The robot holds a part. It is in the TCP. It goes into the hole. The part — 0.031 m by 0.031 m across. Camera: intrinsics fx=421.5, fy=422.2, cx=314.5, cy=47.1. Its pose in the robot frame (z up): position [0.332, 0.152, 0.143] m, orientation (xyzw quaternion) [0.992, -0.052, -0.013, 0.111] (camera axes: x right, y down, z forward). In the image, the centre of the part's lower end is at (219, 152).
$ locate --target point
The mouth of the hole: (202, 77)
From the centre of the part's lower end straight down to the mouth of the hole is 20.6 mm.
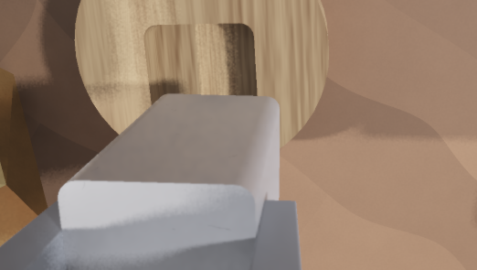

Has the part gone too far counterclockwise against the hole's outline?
No
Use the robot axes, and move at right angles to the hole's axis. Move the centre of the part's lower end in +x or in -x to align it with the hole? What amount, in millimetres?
-x, 7.9 mm
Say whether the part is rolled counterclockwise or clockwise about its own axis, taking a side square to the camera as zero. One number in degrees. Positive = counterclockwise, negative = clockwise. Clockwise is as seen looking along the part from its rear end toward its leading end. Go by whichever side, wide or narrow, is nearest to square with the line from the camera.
26
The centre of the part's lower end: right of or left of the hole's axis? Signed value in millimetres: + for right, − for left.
9.4
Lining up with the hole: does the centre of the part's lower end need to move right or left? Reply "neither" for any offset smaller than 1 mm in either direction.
left
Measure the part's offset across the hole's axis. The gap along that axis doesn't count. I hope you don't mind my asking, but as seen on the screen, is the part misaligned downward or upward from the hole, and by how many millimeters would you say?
Downward, 13.7 mm
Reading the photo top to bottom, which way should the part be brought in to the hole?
Toward the top
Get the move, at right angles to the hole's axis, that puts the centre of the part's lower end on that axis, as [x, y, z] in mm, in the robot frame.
[-7.9, 14.6, 0.0]
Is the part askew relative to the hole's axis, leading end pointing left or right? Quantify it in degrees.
0°
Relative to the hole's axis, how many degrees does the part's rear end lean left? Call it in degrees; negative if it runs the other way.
0
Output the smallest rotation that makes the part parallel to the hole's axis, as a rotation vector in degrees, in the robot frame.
[0, 0, 0]
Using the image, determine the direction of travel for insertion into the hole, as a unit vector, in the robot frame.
[0.00, 0.00, -1.00]
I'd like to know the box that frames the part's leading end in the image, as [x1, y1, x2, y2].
[156, 93, 279, 207]
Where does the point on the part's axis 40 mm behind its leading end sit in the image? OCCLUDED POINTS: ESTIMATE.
(164, 262)
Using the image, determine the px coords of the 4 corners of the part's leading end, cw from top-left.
(156, 93), (279, 96), (279, 207), (163, 204)
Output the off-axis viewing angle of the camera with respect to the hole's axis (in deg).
23°
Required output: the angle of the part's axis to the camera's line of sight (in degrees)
29°
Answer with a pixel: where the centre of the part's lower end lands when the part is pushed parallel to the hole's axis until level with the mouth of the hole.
(235, 120)
